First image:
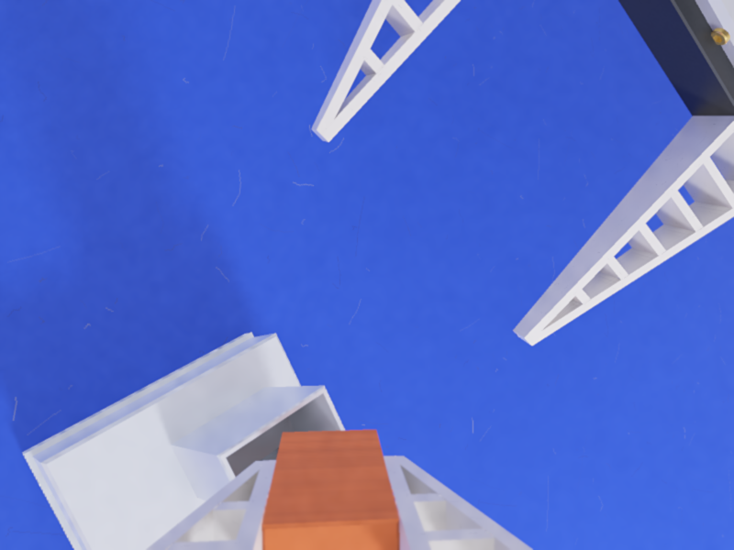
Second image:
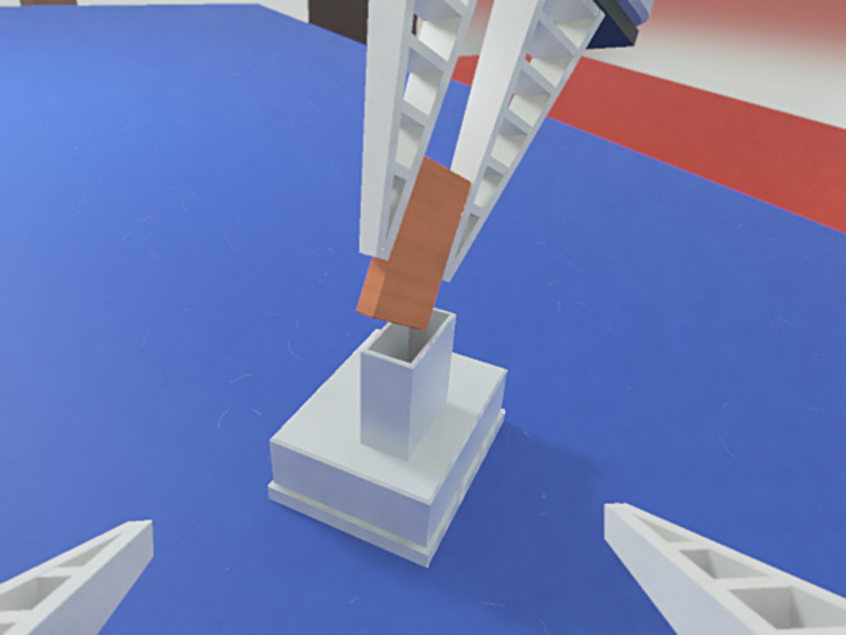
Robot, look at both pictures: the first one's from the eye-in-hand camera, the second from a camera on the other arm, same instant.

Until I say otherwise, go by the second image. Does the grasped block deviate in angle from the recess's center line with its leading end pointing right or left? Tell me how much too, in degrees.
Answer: 14.1° left

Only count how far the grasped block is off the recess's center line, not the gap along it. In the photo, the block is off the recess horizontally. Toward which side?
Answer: The left side

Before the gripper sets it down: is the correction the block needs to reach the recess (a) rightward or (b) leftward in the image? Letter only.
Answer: a

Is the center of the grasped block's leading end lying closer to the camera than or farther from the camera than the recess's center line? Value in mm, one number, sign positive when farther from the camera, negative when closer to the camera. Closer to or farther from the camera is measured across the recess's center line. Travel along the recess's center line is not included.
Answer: -4.8

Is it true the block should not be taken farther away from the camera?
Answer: No

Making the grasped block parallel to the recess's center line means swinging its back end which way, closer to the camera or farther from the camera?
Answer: closer

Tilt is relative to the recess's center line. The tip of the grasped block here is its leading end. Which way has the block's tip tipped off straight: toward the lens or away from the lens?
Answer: Toward the lens, by 30.8°.

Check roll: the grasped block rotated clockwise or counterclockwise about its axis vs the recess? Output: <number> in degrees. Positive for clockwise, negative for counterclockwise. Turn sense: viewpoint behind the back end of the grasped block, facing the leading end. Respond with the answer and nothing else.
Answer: 24.0

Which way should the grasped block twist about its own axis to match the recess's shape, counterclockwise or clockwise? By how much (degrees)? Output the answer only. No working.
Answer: 24.0° counterclockwise

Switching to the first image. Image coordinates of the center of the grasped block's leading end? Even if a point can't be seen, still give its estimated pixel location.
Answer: (329, 444)

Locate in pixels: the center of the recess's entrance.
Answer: (289, 448)

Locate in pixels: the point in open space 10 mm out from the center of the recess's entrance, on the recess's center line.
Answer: (311, 452)

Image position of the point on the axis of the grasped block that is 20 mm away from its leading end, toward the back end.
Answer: (330, 482)

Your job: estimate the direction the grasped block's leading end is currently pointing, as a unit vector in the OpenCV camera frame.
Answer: [-0.07, -0.06, 1.00]

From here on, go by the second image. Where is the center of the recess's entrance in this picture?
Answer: (410, 331)

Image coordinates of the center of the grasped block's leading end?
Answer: (391, 322)

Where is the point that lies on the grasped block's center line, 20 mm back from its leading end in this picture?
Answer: (414, 249)

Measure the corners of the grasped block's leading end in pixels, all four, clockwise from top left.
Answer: (358, 313), (409, 325), (423, 330), (372, 318)

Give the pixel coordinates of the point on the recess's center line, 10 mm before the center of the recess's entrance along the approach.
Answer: (412, 300)

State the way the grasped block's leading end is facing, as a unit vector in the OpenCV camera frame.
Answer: [-0.29, 0.96, 0.03]

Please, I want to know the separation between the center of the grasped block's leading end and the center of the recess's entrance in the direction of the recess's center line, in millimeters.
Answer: 5.8

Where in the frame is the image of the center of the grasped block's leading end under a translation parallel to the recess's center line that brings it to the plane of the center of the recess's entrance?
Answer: (391, 340)

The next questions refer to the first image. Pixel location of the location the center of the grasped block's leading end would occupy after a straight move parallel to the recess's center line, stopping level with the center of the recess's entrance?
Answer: (317, 443)

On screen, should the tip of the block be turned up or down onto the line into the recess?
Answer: down

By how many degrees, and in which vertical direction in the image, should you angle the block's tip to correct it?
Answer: 19.8° down
